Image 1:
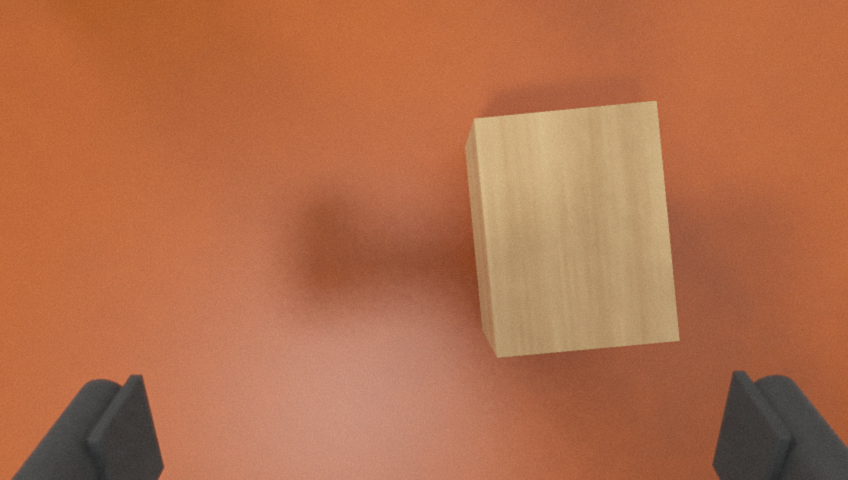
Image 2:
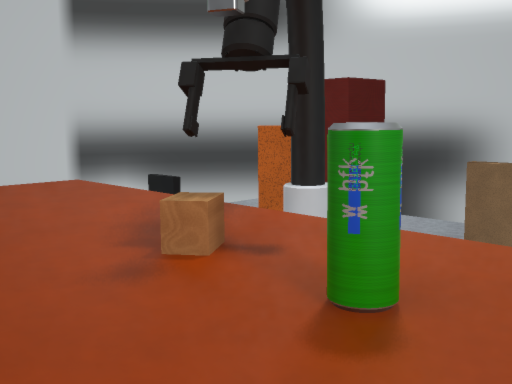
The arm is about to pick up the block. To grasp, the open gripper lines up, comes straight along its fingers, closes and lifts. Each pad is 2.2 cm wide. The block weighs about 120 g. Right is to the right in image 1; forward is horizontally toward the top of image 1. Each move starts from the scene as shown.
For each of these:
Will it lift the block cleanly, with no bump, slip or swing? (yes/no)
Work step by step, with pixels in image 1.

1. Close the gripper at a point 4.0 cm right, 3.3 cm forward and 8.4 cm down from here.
Open fingertips: (399, 238) and (733, 235)
Their height above the table: 3.8 cm
Way in: clear.
The fingers overlap it by 2.5 cm from their tips.
Width at the pads: 5.3 cm
Once gripped, the pads press on it about 5° from head-on.
Weight: about 120 g
Center of mass: (557, 230)
The pads can hold that.
Answer: yes

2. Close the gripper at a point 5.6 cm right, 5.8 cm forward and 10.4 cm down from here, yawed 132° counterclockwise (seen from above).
Open fingertips: (499, 54) and (705, 276)
Their height above the table: 1.8 cm
Way in: clear.
The fingers overlap it by 4.0 cm from their tips.
They meet a corner or a slope.
That's too steep for friction to hold.
Answer: no

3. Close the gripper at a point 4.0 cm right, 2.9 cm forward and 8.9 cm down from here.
Open fingertips: (398, 250) and (725, 247)
Their height above the table: 3.4 cm
Way in: clear.
The fingers overlap it by 2.9 cm from their tips.
Width at the pads: 5.2 cm
Once gripped, the pads press on it head-on.
Weight: about 120 g
Center of mass: (557, 230)
The pads can hold that.
Answer: yes

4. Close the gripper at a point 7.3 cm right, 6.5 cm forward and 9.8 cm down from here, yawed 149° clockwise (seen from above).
Open fingertips: (526, 223) and (793, 59)
Their height above the table: 2.5 cm
Way in: a finger hits the block at (488, 146).
Answer: no

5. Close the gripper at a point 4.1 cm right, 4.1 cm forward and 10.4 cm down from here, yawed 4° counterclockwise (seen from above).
Open fingertips: (405, 224) and (707, 201)
Their height above the table: 1.8 cm
Way in: clear.
The fingers overlap it by 4.7 cm from their tips.
Width at the pads: 5.0 cm
Once gripped, the pads press on it head-on.
Weight: about 120 g
Center of mass: (557, 230)
The pads can hold that.
Answer: yes

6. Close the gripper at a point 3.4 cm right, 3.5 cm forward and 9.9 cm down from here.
Open fingertips: (384, 233) and (695, 230)
Their height above the table: 2.4 cm
Way in: clear.
The fingers overlap it by 4.1 cm from their tips.
Width at the pads: 5.1 cm
Once gripped, the pads press on it head-on.
Weight: about 120 g
Center of mass: (557, 230)
The pads can hold that.
Answer: yes

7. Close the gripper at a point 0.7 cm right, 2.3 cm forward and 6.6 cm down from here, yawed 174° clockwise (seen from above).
Open fingertips: (280, 294) and (642, 251)
Their height above the table: 5.7 cm
Way in: a finger hits the block at (643, 213).
Answer: no

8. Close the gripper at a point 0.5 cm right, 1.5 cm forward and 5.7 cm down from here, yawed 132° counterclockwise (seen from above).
Open fingertips: (324, 164) and (584, 445)
Their height above the table: 6.5 cm
Way in: clear.
Between the pads: nothing. They close 0.5 cm short of it.
Answer: no
